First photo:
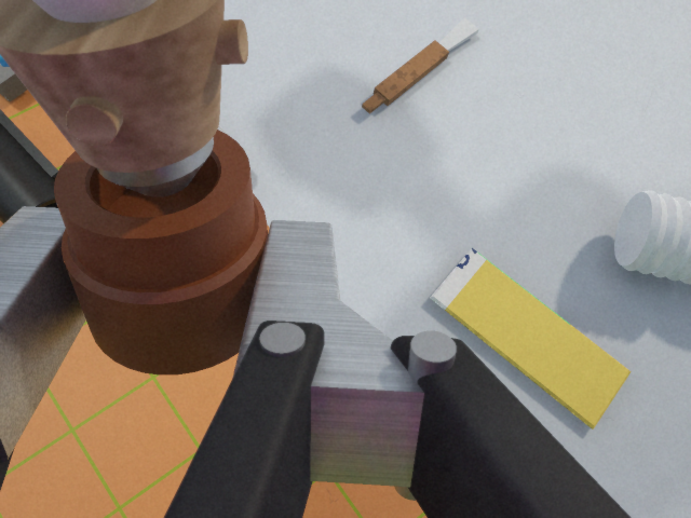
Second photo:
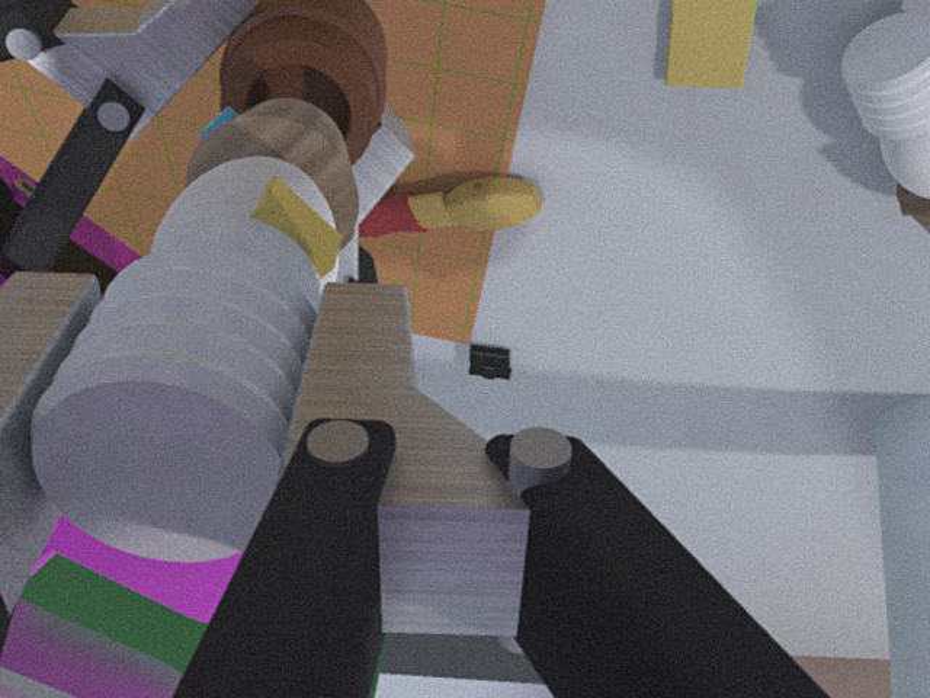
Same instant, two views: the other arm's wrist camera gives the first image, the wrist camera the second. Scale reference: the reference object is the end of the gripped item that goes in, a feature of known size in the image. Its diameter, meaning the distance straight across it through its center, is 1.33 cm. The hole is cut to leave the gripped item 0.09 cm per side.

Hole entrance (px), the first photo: (154, 173)
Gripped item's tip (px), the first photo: (164, 179)
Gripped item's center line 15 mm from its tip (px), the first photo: (127, 63)
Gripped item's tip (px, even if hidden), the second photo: (299, 130)
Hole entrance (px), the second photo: (298, 114)
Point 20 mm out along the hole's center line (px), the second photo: (284, 183)
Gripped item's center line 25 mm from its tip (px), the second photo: (268, 209)
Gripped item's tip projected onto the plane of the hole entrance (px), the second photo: (299, 129)
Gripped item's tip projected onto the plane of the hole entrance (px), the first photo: (165, 182)
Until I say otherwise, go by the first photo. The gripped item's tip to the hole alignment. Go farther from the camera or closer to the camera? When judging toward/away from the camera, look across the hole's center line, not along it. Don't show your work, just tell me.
Farther
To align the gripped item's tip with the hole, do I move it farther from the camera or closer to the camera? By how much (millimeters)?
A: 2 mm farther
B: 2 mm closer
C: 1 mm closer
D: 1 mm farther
A
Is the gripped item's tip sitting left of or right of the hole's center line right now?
Right
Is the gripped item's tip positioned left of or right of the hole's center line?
Right
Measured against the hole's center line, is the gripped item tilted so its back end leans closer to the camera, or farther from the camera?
Farther
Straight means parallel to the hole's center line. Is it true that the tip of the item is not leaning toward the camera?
No
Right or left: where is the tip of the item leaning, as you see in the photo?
right
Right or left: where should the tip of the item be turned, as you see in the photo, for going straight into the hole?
left
